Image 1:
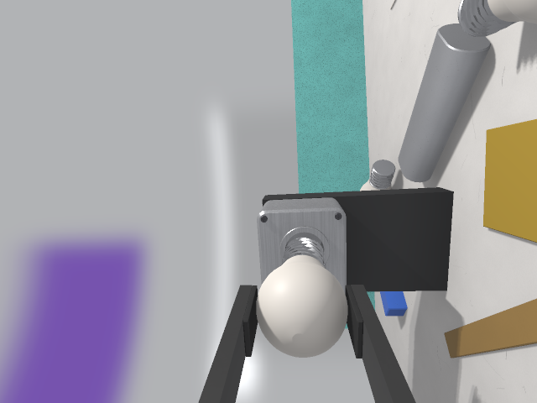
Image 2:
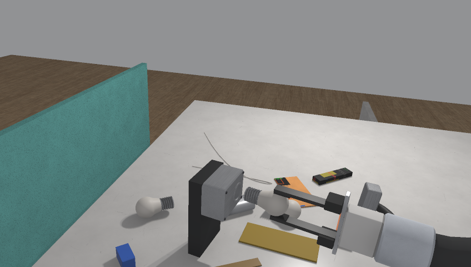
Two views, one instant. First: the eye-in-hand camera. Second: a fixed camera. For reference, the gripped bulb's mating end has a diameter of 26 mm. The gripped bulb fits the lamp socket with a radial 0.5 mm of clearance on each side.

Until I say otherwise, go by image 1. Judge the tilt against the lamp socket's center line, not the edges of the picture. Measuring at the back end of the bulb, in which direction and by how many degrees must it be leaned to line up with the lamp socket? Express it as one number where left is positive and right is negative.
-2°
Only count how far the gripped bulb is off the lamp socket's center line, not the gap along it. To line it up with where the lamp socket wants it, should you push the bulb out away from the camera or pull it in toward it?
Push out
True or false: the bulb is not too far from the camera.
True
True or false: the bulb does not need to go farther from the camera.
False
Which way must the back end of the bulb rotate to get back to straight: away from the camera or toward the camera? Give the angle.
Toward the camera, 6°
